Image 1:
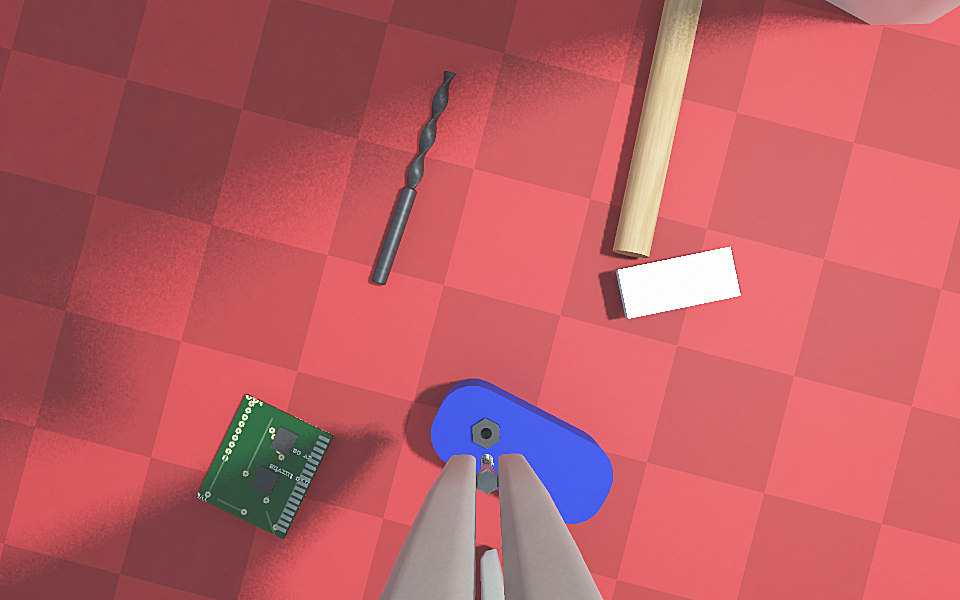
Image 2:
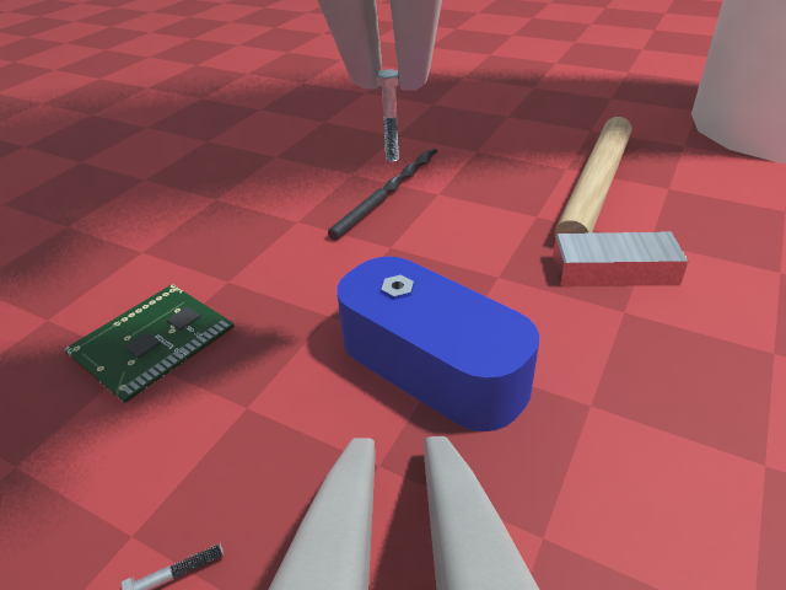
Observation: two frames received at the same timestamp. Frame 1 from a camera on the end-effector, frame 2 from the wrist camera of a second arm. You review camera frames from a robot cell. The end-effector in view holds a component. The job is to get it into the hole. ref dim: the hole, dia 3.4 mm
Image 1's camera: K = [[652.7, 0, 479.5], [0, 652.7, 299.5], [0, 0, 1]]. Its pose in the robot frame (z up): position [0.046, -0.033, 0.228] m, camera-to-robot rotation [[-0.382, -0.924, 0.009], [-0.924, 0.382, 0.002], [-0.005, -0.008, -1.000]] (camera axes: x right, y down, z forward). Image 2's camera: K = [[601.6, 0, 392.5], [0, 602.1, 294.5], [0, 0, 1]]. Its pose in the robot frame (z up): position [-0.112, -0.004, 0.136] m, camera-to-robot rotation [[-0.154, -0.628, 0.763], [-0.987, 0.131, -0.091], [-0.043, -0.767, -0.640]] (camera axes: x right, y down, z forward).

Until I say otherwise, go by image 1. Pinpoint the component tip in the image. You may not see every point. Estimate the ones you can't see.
(486, 460)
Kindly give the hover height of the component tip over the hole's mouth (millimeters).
36.1
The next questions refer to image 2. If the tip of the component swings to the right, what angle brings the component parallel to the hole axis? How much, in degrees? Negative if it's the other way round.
0
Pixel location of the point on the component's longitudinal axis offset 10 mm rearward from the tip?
(390, 116)
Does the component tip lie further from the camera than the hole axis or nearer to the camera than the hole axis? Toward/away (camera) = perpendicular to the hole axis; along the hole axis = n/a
further
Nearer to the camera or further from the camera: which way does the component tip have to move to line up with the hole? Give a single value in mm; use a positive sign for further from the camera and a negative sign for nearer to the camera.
-0.8
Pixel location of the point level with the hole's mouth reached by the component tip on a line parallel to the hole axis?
(398, 283)
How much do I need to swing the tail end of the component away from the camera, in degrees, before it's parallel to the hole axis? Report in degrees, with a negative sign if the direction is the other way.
0
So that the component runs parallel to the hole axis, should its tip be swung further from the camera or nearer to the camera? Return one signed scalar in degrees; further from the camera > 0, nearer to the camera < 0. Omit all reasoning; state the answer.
0
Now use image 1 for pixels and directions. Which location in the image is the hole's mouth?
(486, 433)
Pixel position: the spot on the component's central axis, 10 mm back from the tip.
(486, 470)
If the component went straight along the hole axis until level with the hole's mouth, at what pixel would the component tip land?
(486, 430)
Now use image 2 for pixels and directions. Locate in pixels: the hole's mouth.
(397, 285)
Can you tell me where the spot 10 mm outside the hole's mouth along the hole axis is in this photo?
(396, 254)
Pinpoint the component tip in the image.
(392, 158)
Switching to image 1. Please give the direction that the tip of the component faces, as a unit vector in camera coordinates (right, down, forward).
[0.01, 0.01, 1.00]
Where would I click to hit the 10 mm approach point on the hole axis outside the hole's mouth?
(486, 440)
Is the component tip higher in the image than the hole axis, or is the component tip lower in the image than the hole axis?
higher
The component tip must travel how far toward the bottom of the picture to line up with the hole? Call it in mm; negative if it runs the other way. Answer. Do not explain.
0.8
